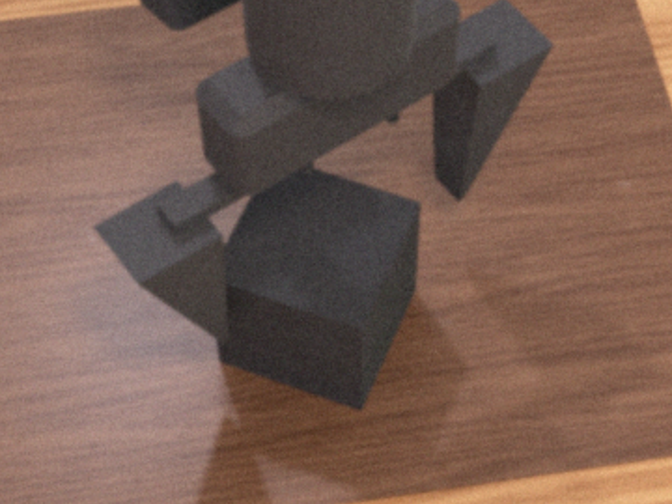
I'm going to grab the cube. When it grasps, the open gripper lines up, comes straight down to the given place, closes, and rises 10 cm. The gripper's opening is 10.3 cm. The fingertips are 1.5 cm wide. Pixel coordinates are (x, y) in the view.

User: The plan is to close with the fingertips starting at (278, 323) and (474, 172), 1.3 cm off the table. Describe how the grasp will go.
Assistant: A finger hits the cube on the way in.
